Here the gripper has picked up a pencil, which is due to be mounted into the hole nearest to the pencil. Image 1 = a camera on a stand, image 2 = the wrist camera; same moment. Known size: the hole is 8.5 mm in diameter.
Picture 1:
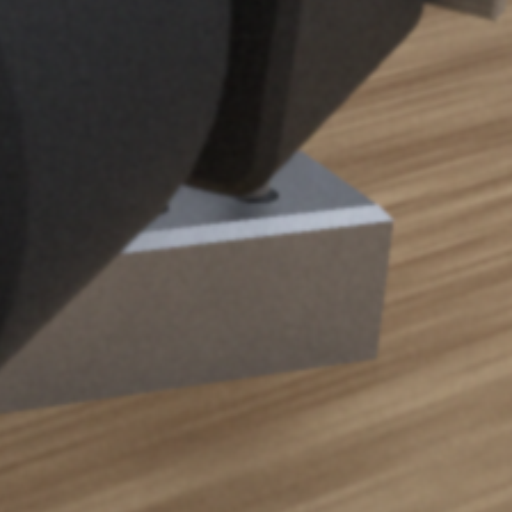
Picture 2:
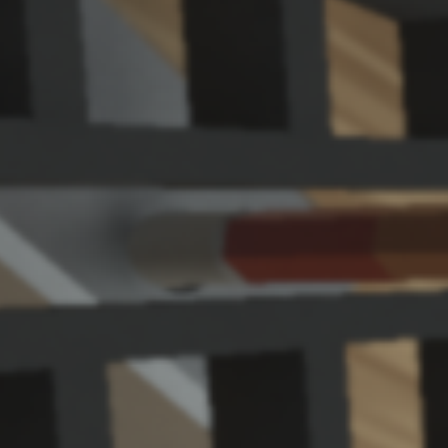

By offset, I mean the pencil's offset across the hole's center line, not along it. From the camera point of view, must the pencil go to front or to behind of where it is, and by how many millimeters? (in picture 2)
To behind, 3.4 mm

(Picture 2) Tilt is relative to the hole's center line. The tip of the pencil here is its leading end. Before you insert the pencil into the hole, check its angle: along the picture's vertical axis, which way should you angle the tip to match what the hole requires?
Down
